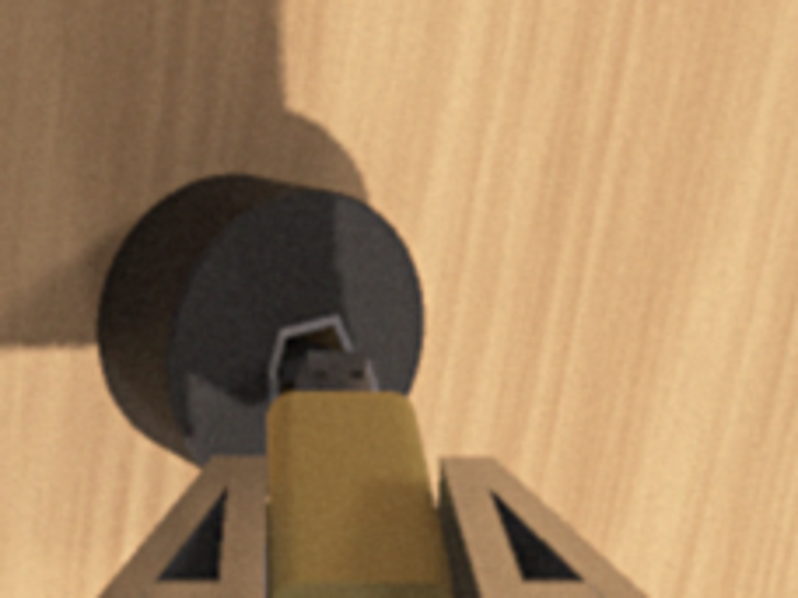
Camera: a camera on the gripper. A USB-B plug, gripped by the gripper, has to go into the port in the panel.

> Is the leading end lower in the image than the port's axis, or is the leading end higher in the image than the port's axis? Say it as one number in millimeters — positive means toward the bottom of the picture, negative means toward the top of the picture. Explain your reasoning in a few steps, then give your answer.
Leading end at (335, 384), port at (312, 367)
Gap along the axis ≈ 3.8 mm
Pushed straight in, it lands at (313, 376)
Its miss has a component of 7.5 px toward the bottom of the picture
Scale that way ≈ 9.8 px/mm
Offset = 7.5 / 9.8 = 0.8 mm
Final answer: 0.8
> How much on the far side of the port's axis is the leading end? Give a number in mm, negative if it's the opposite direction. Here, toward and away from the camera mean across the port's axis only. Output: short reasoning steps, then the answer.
Leading end at (335, 384), port at (312, 367)
Gap along the axis ≈ 3.8 mm
Pushed straight in, it lands at (313, 376)
Its miss has a component of 4.7 px further from the camera
Scale that way ≈ 7.72 px/mm
Offset = 4.7 / 7.72 = 0.6 mm
Final answer: 0.6
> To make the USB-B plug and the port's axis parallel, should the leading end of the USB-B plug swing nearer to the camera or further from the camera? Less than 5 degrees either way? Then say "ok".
nearer
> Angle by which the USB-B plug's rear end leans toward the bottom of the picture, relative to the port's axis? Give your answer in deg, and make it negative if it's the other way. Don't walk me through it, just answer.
22
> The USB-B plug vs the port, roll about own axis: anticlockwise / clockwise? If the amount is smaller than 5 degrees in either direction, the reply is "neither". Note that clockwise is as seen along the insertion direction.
neither
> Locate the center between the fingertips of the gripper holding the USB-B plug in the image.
(350, 552)
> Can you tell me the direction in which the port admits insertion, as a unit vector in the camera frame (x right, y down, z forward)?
[-0.55, -0.27, 0.79]
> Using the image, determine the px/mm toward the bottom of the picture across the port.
9.8
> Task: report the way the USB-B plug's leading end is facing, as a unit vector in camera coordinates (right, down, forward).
[0.00, -0.46, 0.89]
